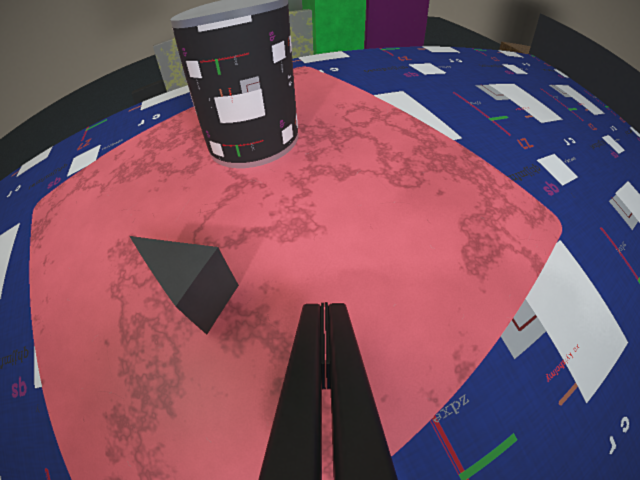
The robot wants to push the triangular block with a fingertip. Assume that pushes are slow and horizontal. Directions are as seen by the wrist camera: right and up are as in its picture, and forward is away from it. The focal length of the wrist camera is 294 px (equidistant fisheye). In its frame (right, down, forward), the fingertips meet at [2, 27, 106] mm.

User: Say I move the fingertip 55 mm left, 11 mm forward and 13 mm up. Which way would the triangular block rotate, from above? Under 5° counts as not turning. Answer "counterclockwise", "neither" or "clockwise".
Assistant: neither

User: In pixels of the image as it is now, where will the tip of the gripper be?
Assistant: [193, 272]

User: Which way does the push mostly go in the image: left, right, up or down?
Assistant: left

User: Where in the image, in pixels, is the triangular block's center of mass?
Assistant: [185, 280]
